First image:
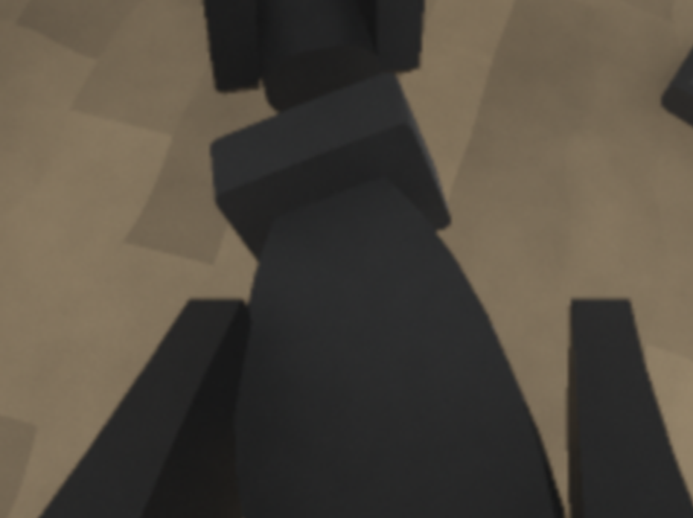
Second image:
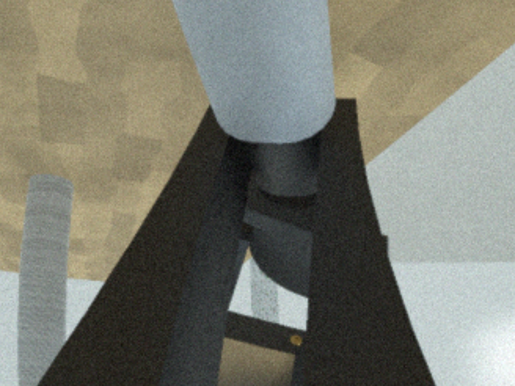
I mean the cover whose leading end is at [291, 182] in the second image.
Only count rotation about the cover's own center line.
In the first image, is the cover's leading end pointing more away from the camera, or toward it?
Away
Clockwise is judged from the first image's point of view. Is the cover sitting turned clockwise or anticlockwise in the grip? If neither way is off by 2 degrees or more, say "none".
Anticlockwise
